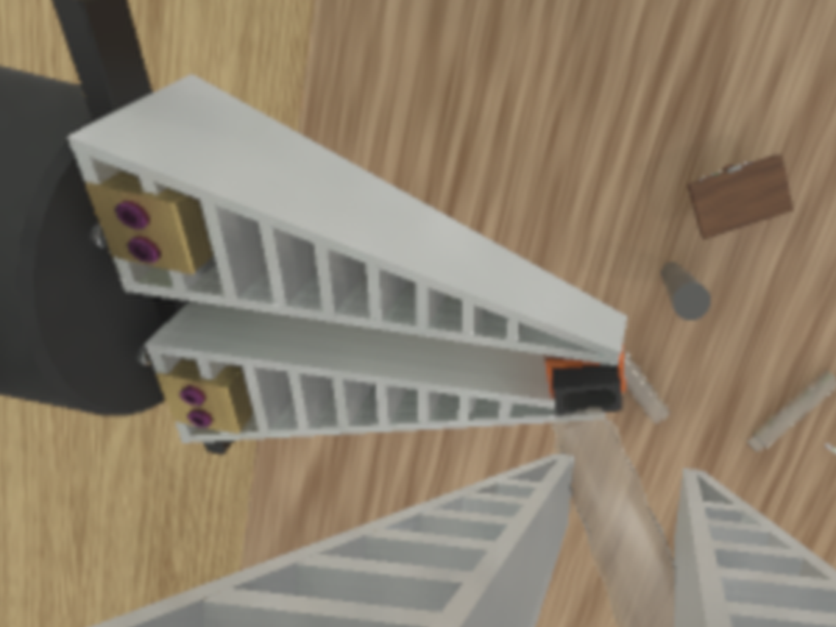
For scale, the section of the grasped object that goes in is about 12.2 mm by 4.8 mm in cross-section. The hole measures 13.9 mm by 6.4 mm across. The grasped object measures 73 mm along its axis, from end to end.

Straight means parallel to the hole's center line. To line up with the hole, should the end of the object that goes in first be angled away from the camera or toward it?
away
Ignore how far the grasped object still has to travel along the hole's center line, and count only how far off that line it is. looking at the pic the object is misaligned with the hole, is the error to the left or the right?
to the left
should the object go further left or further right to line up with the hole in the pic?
further right
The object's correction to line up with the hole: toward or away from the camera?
Away
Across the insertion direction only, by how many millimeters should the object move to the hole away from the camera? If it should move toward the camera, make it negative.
+3.2 mm
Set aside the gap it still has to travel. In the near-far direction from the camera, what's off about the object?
It's too near the camera.
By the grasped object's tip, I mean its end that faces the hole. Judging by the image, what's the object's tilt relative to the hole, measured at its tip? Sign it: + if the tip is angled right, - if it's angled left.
-13.1°
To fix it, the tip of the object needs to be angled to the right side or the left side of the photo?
It needs to be angled to the right side.
